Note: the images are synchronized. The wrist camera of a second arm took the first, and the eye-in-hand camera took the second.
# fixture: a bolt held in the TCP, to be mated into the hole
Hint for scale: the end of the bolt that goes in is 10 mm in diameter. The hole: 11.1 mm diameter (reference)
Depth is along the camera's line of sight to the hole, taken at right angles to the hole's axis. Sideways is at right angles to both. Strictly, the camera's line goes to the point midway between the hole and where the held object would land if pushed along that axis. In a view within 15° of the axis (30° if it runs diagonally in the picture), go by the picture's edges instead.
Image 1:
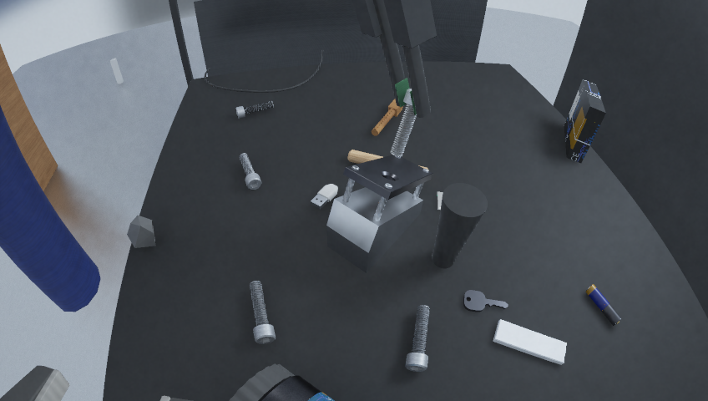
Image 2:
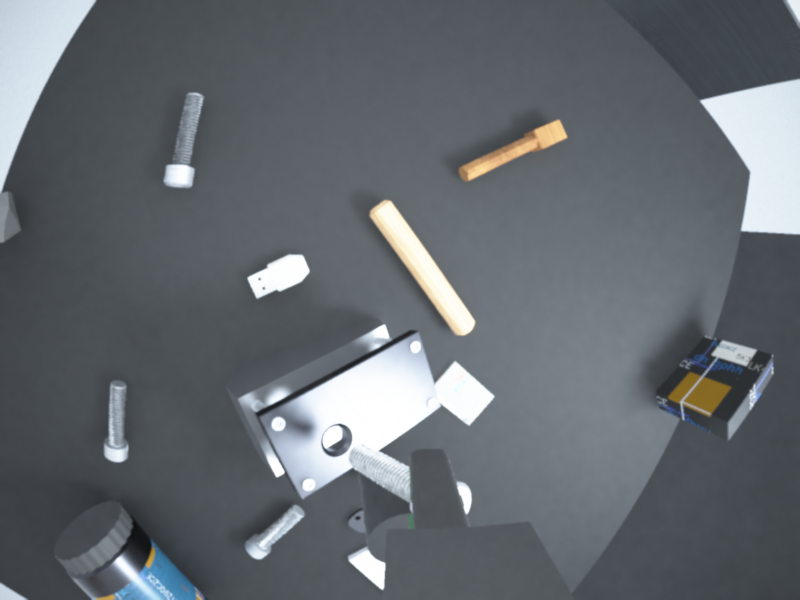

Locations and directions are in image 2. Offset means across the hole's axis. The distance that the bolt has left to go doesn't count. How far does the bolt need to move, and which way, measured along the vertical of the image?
0.7 mm toward the top

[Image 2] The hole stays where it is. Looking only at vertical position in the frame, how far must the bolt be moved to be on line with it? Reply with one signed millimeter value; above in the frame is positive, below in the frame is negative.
+0.7 mm

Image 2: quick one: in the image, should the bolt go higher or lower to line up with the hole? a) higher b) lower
a

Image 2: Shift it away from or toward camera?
Away

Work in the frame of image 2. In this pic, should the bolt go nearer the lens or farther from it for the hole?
Farther

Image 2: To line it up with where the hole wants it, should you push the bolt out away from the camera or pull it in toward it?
Push out
